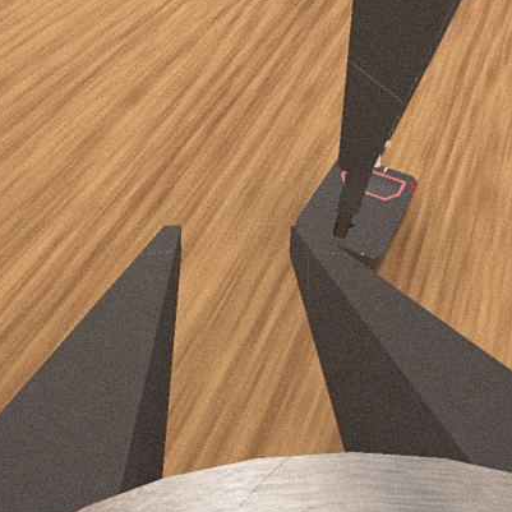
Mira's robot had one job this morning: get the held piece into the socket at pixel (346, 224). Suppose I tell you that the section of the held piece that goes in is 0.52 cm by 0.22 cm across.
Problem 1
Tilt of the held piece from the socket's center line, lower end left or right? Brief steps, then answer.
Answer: Lower end at (339, 235)
20 mm back along its center line: (352, 192)
If it were straight, that would be at (349, 196)
The difference has a component of 2.4 px right
At about 3.01 px/mm, that's 2.4 / 3.01 = 0.8 mm
Its top leans asin(0.8 / 20) = 2° that way, so its lower end points left
So: Left
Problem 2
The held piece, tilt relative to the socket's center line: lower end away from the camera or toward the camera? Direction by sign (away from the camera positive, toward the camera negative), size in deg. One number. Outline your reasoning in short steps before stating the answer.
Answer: If it were straight, the held piece would be seen about 44° from end-on
It's seen about 51° from end-on
Its top leans 51 - 44 = 7° away from the camera, so its lower end points toward the camera
So: -7
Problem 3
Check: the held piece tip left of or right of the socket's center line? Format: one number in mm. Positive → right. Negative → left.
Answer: -1.5
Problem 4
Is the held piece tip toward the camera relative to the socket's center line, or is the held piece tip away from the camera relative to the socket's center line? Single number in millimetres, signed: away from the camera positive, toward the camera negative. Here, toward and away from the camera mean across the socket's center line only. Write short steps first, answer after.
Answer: Lower end at (339, 235), socket at (346, 224)
Gap along the axis ≈ 3.3 mm
Pushed straight in, it lands at (337, 241)
Its miss has a component of 19.4 px toward the camera
Scale that way ≈ 1.9 px/mm
Offset = 19.4 / 1.9 = 10.2 mm
So: -10.2
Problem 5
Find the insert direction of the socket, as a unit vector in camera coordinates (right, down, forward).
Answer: [0.02, 0.66, 0.76]
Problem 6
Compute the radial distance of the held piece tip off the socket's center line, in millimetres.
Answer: 10.3 mm
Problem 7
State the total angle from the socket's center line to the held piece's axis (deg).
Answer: 8°
